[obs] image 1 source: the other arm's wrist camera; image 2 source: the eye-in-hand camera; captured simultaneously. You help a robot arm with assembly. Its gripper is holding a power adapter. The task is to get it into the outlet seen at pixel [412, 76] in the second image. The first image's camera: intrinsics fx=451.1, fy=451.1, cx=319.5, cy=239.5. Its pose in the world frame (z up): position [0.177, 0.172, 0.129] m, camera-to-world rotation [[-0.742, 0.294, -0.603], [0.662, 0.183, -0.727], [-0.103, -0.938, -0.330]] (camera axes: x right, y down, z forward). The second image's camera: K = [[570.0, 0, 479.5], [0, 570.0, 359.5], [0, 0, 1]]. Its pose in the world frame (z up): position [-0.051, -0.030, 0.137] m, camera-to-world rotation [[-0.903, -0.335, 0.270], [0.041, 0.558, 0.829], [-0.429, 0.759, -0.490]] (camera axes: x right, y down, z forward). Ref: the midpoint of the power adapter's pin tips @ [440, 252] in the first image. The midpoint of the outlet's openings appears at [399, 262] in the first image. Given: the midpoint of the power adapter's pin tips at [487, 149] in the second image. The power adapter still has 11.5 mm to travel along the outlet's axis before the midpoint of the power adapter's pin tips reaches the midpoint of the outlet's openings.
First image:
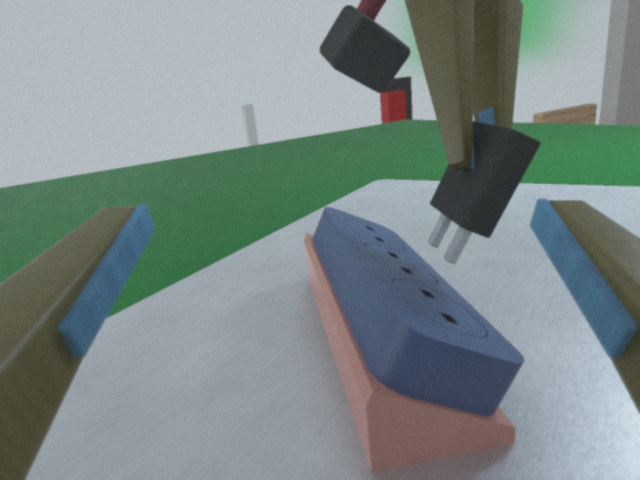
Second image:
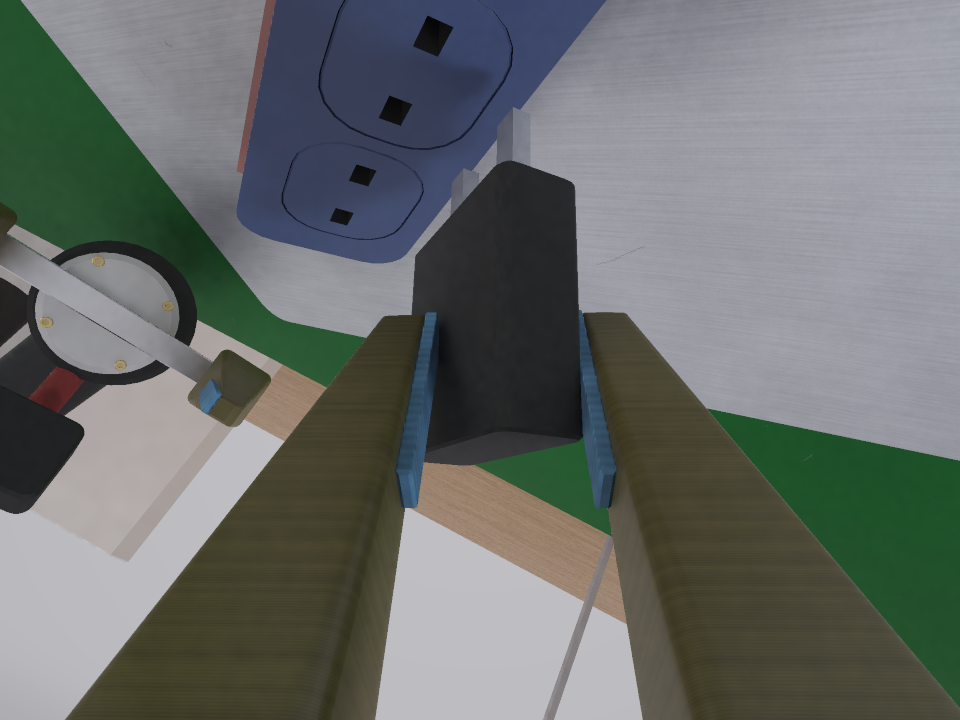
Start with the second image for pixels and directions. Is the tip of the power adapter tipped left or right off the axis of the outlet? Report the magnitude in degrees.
Right, 0.3 deg

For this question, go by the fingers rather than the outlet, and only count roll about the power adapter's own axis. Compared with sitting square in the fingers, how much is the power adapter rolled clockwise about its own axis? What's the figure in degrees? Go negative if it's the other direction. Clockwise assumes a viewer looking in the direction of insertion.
29.9

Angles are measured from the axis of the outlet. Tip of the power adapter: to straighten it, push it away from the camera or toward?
Away

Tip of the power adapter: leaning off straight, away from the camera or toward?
Toward

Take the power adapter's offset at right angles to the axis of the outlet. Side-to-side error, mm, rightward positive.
17 mm

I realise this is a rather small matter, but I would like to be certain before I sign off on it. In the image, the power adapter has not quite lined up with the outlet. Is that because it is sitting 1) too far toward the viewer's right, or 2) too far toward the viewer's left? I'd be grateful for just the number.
1

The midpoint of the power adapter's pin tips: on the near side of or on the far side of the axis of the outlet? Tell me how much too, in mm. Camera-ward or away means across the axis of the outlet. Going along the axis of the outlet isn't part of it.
Far side, 7 mm

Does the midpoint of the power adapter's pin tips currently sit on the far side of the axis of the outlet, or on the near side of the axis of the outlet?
Far side
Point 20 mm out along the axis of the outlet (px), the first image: [416, 226]
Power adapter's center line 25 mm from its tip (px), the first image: [463, 208]
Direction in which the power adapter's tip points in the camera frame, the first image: [-0.38, 0.89, 0.27]
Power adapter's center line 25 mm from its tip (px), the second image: [485, 253]
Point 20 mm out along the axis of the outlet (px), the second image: [407, 155]
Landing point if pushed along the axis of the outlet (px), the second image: [488, 107]
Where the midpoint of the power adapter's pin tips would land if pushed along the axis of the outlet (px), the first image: [430, 272]

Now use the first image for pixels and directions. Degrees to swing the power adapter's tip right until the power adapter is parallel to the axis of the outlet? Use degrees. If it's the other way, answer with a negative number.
1.3
